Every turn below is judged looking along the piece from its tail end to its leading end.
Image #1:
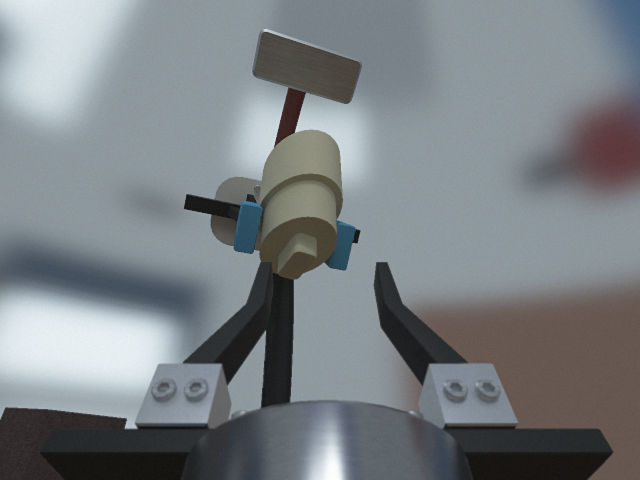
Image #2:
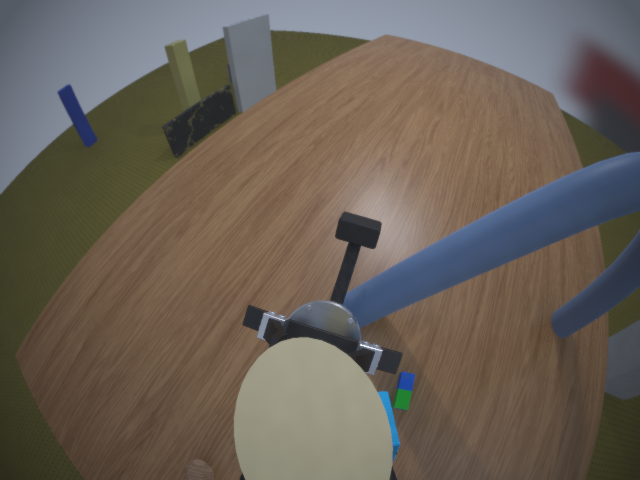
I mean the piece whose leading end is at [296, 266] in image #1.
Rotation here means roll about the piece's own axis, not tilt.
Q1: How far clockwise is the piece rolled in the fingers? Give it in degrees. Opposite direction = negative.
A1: -10
